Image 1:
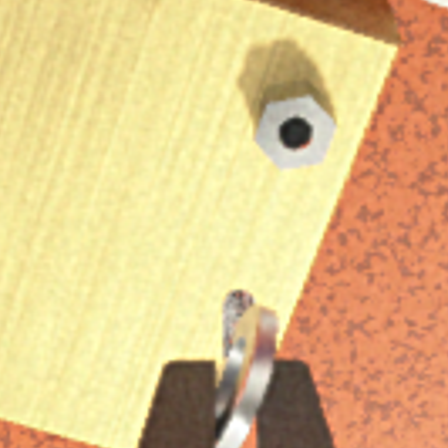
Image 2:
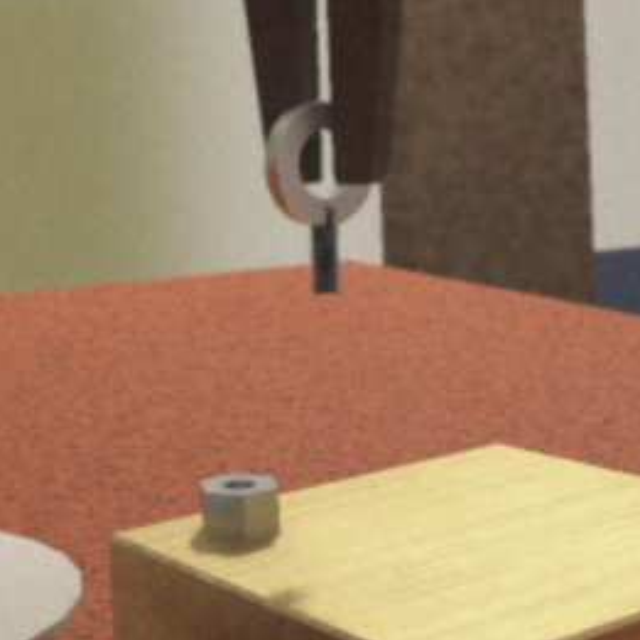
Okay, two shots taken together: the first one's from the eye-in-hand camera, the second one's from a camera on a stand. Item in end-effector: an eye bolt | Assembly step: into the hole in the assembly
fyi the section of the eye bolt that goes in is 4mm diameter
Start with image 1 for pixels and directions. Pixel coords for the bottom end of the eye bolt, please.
[239, 302]
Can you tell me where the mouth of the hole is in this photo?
[295, 133]
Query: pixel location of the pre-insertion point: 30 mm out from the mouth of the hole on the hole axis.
[307, 235]
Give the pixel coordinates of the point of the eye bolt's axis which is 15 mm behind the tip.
[239, 368]
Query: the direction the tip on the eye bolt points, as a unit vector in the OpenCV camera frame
[0.00, -0.36, 0.93]
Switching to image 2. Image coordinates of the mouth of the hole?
[238, 484]
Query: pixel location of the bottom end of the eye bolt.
[326, 293]
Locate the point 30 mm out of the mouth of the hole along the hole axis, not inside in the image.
[227, 258]
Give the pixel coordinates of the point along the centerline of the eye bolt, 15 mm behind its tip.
[322, 181]
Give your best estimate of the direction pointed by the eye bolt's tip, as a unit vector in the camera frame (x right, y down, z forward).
[0.05, 1.00, 0.06]
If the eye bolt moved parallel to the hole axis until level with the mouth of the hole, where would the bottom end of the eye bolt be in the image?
[334, 471]
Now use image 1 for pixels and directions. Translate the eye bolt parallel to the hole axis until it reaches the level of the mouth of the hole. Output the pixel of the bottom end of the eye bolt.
[237, 215]
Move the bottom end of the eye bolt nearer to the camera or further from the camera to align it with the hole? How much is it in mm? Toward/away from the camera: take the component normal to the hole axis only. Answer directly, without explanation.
11.1 mm nearer
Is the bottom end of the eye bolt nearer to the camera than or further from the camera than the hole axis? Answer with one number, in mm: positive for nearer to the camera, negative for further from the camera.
-11.1
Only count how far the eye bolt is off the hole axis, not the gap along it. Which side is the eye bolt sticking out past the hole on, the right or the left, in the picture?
left
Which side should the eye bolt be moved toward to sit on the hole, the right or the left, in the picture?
right
